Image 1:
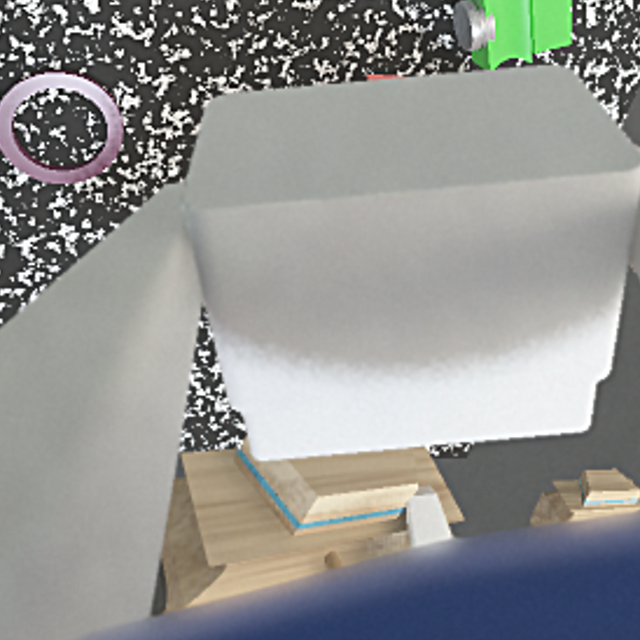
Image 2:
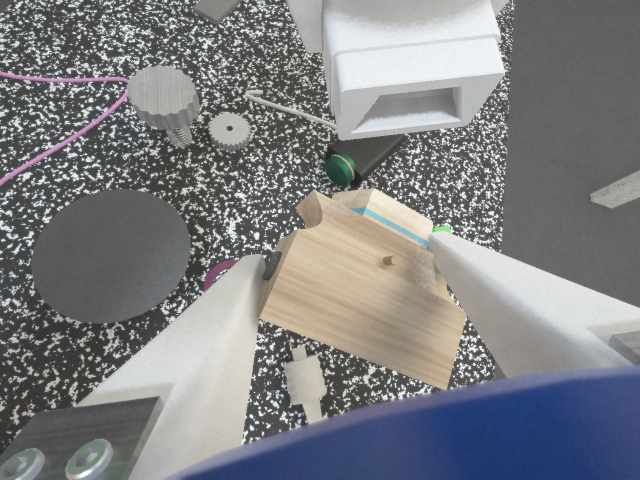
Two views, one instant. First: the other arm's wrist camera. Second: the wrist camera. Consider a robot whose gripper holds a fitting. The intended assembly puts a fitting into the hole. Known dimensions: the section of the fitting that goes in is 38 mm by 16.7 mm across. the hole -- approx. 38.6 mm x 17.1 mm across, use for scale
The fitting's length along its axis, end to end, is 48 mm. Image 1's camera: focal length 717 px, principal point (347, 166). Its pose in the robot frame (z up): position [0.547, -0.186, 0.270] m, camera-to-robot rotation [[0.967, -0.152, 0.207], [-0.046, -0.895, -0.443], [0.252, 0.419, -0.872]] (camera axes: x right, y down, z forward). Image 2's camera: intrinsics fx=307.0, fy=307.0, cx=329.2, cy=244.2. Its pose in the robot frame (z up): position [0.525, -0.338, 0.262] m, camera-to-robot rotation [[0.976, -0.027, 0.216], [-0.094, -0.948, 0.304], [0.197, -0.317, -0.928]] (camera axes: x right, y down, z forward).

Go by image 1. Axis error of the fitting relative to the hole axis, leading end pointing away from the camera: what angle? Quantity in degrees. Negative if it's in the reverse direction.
3
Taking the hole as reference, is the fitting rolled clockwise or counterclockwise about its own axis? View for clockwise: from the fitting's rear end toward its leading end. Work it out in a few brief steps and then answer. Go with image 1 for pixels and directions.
Across its leading end, its midline runs from (338, 419) to (370, 489)
Matched to the hole, that would run from (351, 420) to (356, 489)
So it's rolled about 21° clockwise
=> clockwise
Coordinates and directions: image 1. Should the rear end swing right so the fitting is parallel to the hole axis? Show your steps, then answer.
Leading end at (353, 453)
30 mm back along its center line: (294, 543)
If it were straight, that would be at (363, 542)
The difference has a component of 67.3 px left
At about 4.68 px/mm, that's 67.3 / 4.68 = 14.4 mm
Its rear end leans asin(14.4 / 30) = 29° that way, so its leading end points right
=> yes
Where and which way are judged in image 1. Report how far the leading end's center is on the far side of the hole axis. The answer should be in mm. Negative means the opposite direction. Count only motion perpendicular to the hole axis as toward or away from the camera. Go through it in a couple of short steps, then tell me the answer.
Image 1: leading end at (353, 453), hole at (410, 375)
Image 2: leading end at (391, 210), hole at (412, 110)
Let g be the gap along the axis, d the offset away from image 1's camera, and s the offset to the right in image 1
s ≈ -10.9 mm
In image 1 it looks 14.3 mm out along the axis: 0.67 g - 0.74 d - 0.05 s = 14.3
In image 2 it looks 28.5 mm out along the axis: 0.84 g + 0.51 d + 0.19 s = 28.5
Solving: g = 30.8 mm, d = 9.3 mm
=> 9.3
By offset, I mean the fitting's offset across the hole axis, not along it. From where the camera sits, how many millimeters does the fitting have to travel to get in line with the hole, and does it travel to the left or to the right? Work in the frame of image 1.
10.9 mm, to the right
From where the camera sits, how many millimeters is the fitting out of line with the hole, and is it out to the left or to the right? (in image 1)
10.9 mm, to the left
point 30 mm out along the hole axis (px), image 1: (415, 490)
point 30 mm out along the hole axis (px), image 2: (430, 194)
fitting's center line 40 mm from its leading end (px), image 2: (350, 323)
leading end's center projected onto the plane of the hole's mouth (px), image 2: (377, 131)
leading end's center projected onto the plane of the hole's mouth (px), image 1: (341, 338)
